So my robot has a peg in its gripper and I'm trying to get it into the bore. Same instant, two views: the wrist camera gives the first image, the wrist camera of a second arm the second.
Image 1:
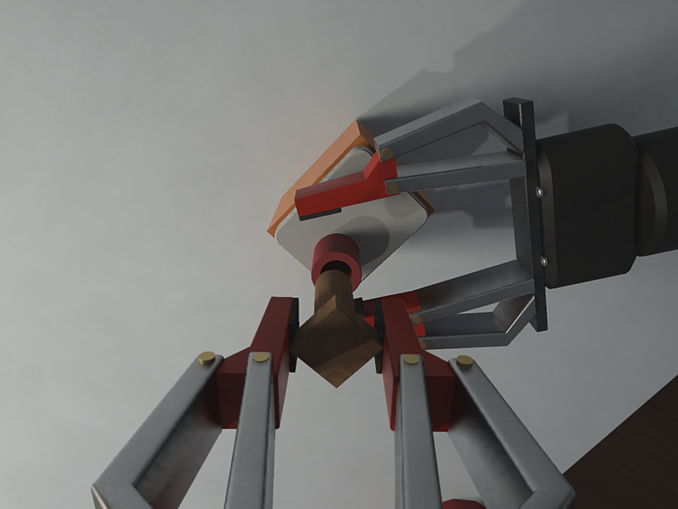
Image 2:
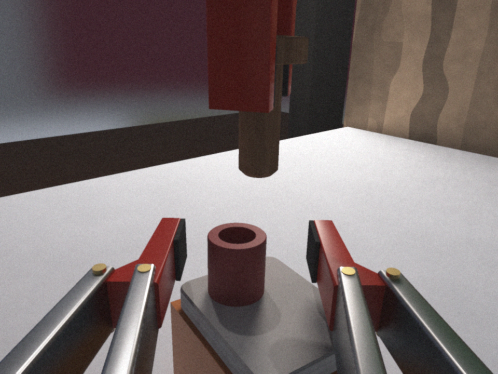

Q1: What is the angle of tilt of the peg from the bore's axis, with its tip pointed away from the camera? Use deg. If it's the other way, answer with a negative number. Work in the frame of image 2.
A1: 2
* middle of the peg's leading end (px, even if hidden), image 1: [333, 284]
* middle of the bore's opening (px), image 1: [336, 275]
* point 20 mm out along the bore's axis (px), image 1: [336, 293]
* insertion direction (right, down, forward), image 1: [0.00, -0.37, 0.93]
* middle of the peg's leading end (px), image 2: [258, 172]
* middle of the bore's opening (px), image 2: [237, 234]
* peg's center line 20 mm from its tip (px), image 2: [259, 122]
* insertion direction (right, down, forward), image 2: [-0.03, 0.94, 0.35]
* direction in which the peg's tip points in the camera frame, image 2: [-0.02, 0.93, 0.38]
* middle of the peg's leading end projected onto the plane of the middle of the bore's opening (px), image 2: [255, 236]
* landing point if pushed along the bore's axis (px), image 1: [334, 260]
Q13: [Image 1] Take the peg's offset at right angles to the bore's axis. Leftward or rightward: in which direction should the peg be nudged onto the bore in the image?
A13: Rightward
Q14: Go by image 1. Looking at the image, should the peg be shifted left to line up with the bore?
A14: No
